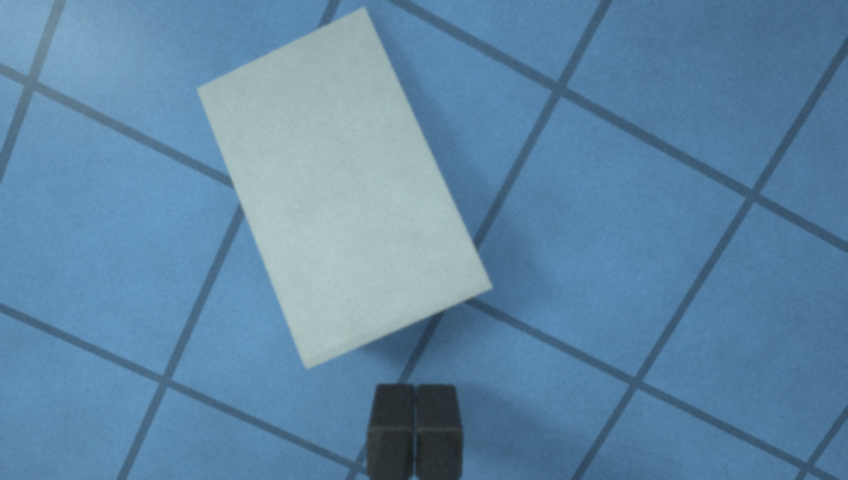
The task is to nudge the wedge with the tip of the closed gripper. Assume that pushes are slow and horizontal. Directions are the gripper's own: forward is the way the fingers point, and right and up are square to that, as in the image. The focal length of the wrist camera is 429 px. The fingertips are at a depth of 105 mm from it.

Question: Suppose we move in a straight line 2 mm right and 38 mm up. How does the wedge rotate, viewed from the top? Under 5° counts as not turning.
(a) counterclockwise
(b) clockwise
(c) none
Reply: a
